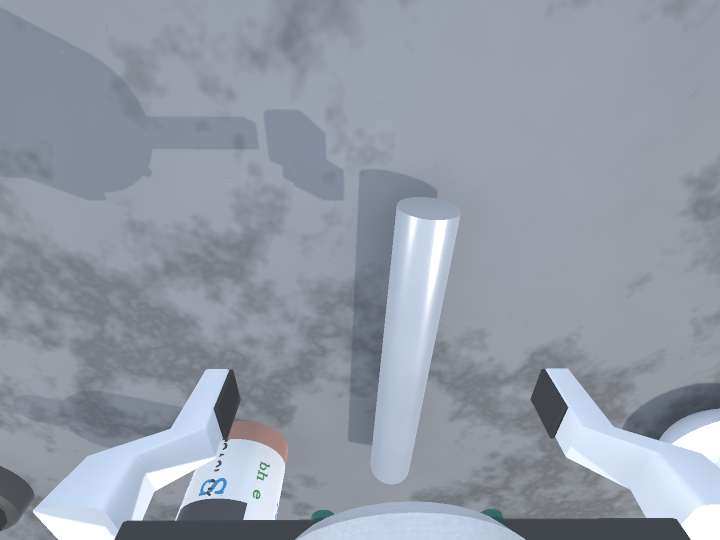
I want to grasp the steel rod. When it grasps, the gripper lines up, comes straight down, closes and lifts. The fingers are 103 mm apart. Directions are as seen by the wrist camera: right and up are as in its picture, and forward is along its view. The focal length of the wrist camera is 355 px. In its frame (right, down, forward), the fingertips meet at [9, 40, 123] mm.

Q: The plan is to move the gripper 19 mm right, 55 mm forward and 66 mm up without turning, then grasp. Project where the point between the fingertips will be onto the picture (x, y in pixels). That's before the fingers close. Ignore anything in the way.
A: [415, 216]

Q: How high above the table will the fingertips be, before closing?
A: 9 mm

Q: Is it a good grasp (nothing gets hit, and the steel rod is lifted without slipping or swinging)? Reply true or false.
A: false
